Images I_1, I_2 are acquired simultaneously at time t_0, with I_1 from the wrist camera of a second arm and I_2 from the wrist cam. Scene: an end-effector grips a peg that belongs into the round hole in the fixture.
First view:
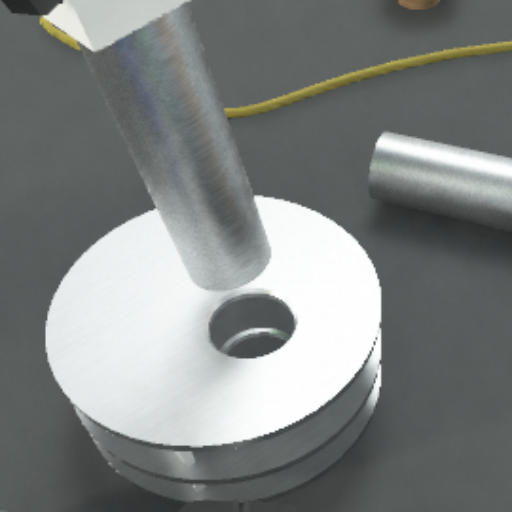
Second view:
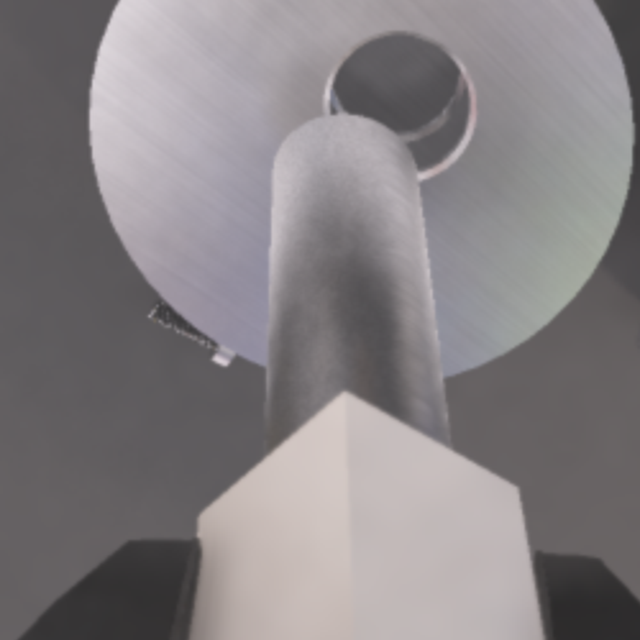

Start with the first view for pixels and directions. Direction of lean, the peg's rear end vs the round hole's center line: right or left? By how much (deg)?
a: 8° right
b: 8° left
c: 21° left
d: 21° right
b
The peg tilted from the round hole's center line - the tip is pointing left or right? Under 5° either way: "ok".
Right
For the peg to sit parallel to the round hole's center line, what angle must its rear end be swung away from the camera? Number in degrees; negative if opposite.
-3
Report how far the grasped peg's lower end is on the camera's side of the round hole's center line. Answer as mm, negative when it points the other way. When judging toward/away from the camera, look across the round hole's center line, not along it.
-12.5
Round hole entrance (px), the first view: [251, 322]
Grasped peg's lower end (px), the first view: [229, 260]
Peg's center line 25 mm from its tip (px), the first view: [200, 188]
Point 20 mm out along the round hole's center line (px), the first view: [240, 272]
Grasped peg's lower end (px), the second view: [346, 179]
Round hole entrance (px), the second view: [401, 110]
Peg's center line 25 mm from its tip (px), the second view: [350, 270]
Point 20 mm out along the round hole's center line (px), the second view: [409, 158]
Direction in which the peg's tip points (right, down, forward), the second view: [-0.13, -0.78, 0.61]
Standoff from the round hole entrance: 13.9 mm
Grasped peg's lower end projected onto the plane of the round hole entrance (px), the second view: [344, 146]
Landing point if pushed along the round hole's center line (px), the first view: [237, 294]
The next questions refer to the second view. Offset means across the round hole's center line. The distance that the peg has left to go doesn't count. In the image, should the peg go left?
No
